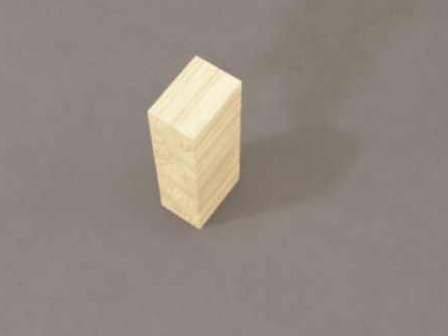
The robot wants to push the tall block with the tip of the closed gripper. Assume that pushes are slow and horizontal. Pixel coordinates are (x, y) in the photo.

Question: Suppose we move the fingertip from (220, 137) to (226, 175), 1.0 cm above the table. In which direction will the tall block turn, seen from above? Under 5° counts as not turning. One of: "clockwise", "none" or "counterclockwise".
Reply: clockwise
